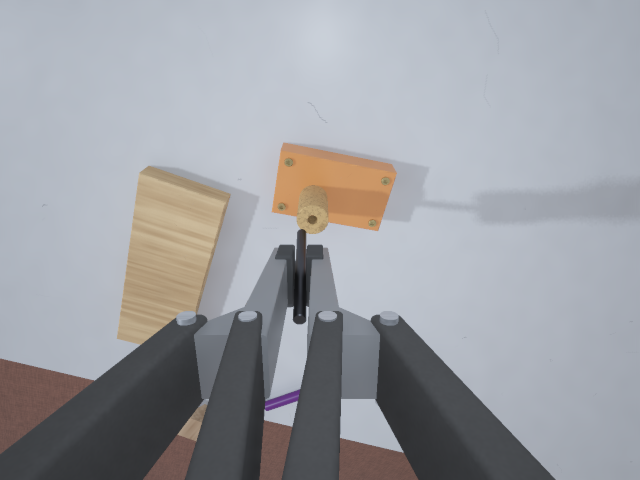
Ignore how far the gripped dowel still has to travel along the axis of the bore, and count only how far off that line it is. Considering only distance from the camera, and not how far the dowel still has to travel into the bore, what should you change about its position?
Move it closer to the camera

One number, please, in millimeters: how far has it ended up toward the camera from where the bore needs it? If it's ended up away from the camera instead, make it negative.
-4 mm

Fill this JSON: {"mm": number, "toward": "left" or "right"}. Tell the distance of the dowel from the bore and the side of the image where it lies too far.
{"mm": 5, "toward": "left"}

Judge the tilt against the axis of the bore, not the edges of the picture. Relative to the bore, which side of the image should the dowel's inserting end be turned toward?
Right

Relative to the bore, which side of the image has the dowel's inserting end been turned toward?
Left
